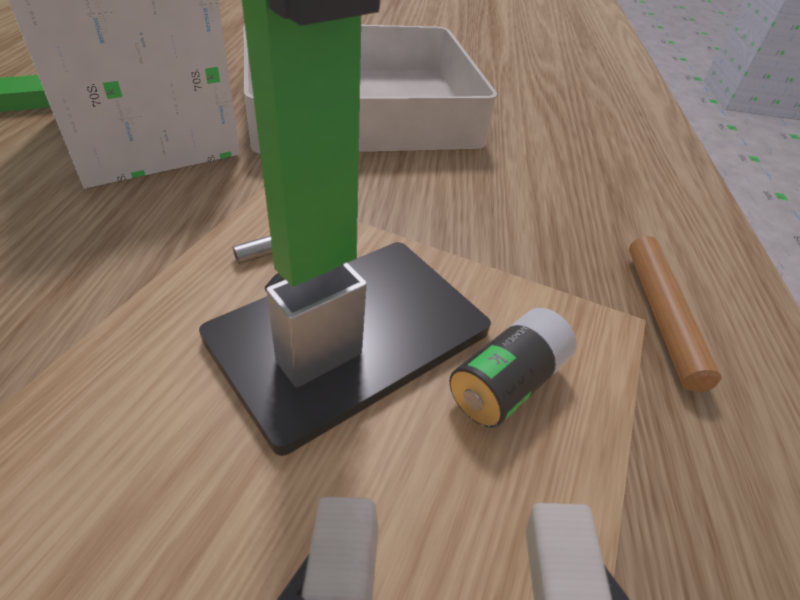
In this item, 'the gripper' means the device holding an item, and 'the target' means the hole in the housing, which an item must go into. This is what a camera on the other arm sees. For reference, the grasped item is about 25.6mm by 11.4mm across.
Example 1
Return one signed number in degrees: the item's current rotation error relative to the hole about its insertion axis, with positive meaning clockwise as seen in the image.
-2

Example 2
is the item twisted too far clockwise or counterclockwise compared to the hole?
counterclockwise

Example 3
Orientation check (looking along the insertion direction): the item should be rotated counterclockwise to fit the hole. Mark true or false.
False

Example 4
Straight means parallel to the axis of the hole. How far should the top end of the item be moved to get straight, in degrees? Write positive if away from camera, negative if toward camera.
-2°
